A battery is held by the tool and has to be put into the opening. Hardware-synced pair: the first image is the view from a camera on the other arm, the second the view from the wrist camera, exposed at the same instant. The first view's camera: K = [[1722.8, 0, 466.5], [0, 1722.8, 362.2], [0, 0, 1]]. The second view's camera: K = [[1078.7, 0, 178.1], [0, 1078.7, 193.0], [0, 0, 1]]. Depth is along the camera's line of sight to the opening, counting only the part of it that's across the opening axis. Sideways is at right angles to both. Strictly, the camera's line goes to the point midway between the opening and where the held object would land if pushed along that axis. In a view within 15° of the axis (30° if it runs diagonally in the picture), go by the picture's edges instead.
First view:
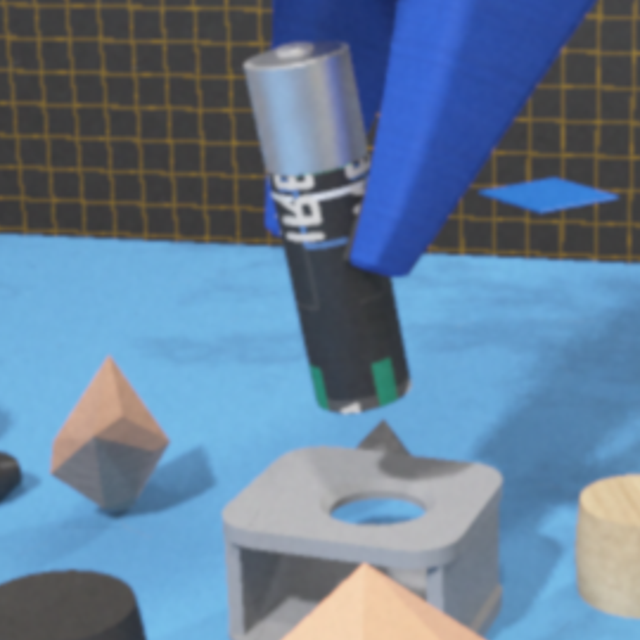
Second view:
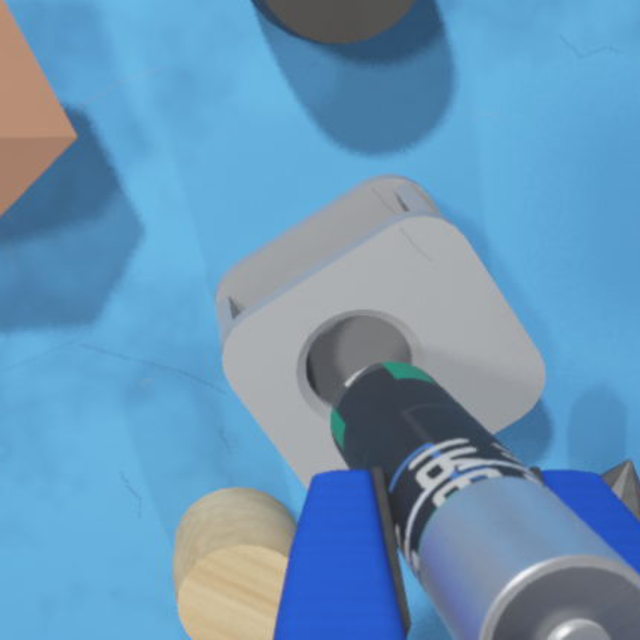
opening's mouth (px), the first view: [377, 501]
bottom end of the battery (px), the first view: [364, 394]
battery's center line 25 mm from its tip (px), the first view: [339, 269]
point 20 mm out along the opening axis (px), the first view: [375, 403]
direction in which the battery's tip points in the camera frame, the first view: [0.16, 0.92, 0.37]
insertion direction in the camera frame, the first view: [0.01, 0.94, 0.33]
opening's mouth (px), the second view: [360, 369]
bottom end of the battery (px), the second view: [388, 419]
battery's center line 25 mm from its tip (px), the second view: [440, 482]
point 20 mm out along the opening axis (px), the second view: [384, 425]
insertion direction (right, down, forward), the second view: [-0.02, -0.27, 0.96]
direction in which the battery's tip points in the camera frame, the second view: [-0.07, -0.12, 0.99]
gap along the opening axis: 22.5 mm
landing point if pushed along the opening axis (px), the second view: [362, 357]
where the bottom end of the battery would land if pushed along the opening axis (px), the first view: [367, 504]

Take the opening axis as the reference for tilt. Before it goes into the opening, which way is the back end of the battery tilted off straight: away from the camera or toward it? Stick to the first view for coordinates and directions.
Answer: The back end is tilted 2° toward the camera.

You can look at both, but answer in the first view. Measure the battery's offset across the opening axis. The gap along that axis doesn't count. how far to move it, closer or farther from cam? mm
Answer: farther, 1.3 mm

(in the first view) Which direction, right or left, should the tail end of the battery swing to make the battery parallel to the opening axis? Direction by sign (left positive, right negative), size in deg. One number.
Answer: -9

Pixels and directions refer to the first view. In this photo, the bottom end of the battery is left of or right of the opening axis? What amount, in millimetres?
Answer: 2.0 mm left

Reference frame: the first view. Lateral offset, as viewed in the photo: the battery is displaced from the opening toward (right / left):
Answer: Left

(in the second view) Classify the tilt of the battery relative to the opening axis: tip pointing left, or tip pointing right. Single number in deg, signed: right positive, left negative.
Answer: -7

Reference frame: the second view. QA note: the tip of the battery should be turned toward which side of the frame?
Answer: Right

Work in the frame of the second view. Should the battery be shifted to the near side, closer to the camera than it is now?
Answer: No

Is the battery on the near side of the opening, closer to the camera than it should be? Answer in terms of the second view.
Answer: Yes
